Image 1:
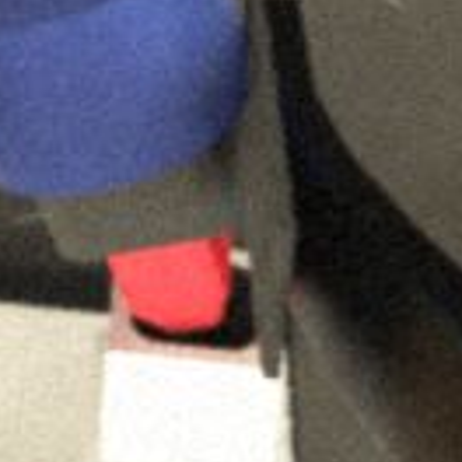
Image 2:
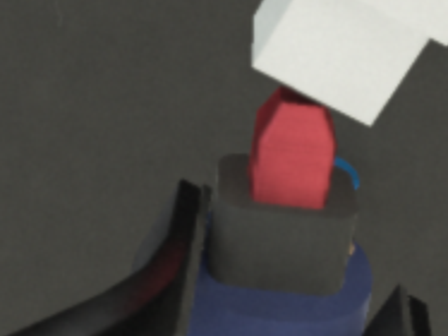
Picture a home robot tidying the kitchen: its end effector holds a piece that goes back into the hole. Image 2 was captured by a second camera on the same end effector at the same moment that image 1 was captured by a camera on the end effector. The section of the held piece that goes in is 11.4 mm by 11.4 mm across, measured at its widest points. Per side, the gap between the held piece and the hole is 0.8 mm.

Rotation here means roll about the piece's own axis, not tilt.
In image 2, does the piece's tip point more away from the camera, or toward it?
Toward

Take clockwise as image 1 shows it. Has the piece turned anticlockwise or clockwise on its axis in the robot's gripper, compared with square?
Clockwise
